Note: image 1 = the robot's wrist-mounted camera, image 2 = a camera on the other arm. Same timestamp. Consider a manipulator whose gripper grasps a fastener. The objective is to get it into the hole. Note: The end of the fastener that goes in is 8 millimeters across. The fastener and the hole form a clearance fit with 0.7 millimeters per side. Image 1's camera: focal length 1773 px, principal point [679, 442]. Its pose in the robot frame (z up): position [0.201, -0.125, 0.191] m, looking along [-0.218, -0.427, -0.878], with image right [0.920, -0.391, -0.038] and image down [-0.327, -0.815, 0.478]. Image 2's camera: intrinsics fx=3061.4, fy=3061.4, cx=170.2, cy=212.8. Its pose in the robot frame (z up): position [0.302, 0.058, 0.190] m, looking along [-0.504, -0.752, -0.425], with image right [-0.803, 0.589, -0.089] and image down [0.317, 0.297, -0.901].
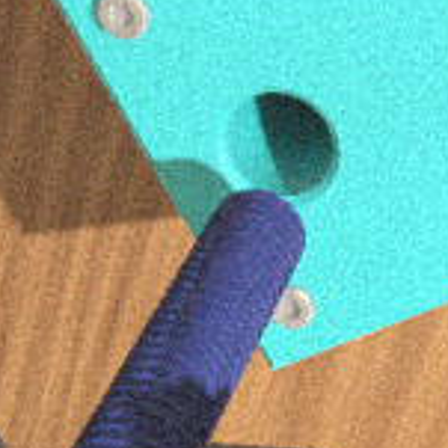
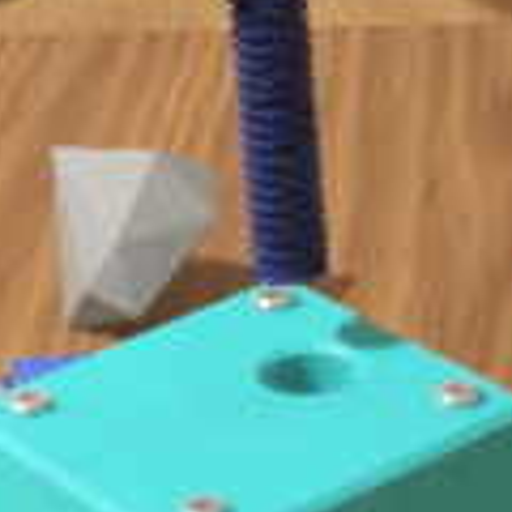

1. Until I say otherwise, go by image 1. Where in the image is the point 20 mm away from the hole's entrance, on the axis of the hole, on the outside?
[215, 234]
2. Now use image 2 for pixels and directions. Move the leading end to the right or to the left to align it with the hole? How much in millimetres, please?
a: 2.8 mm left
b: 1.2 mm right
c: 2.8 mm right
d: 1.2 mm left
b
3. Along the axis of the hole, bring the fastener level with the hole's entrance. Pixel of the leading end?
[297, 351]
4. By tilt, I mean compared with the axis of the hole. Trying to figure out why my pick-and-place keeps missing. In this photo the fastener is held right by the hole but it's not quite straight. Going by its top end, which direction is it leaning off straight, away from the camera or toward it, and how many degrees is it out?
Away from the camera, 6°
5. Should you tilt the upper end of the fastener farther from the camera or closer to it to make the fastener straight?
closer
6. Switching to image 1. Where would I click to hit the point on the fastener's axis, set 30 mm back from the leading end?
[150, 429]
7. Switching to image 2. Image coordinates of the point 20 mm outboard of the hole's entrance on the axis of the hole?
[296, 185]
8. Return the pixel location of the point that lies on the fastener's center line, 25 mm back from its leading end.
[270, 29]
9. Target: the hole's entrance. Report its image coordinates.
[310, 368]
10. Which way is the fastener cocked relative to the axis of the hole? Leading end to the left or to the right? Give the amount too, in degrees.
0 degrees
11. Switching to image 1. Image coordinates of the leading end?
[260, 229]
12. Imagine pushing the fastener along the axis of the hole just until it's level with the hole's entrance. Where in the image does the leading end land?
[285, 191]
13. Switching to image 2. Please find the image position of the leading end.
[291, 273]
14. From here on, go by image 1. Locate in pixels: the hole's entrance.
[277, 147]
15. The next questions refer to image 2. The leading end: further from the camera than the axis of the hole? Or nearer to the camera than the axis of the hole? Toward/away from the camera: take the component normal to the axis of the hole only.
Further
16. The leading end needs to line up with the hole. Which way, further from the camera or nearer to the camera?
Nearer
